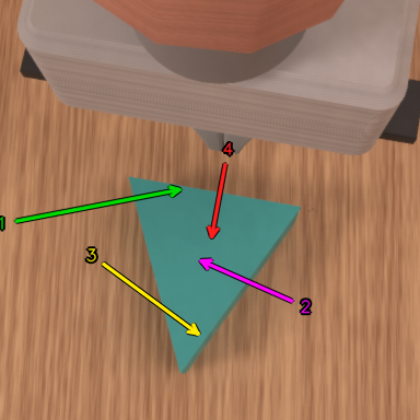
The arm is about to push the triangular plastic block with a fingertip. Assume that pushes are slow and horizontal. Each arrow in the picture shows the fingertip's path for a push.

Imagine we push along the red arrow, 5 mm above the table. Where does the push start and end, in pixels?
From (225, 164) to (211, 236)

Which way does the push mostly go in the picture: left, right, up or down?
down

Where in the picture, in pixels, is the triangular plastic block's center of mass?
(205, 257)

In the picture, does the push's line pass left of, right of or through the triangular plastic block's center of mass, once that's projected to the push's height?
Through it

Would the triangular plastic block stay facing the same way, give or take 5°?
Yes
